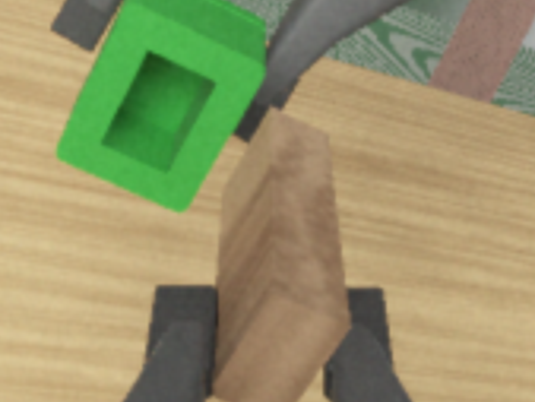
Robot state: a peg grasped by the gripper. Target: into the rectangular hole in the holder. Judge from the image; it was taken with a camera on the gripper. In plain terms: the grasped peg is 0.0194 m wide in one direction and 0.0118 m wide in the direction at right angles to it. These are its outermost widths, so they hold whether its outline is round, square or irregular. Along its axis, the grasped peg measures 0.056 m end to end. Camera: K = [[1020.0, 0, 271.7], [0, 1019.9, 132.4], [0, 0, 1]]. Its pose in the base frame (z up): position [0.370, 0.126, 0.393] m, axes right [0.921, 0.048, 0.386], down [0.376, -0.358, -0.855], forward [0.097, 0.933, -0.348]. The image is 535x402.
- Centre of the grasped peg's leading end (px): (274, 161)
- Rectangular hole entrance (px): (157, 113)
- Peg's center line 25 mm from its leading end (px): (275, 235)
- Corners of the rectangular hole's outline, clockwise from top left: (148, 49), (217, 82), (166, 174), (99, 143)
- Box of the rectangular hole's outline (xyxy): [99, 49, 217, 174]
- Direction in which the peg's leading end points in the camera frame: [0.00, -0.46, 0.89]
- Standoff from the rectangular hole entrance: 1.2 mm
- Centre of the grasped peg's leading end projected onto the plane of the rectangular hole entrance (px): (274, 158)
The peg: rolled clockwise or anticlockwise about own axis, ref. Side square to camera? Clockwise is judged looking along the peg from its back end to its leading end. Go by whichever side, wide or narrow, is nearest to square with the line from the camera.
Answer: Clockwise
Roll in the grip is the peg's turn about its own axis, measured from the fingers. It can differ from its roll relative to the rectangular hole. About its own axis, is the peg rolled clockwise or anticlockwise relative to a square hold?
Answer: Clockwise
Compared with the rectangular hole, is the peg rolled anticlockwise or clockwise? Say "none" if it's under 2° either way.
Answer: none
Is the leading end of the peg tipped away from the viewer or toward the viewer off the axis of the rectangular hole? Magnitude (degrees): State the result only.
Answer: 0°
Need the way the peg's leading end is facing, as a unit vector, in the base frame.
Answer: [-0.09, 0.99, 0.08]
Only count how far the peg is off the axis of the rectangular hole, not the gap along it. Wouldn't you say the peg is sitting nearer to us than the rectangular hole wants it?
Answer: No
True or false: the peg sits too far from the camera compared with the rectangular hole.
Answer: True
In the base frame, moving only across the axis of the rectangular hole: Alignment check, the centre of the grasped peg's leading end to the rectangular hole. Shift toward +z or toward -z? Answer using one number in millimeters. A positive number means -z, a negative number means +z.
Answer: -0.3
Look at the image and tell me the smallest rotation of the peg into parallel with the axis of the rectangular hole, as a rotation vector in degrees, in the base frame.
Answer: [0, 0, -1]
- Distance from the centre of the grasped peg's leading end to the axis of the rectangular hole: 23.2 mm
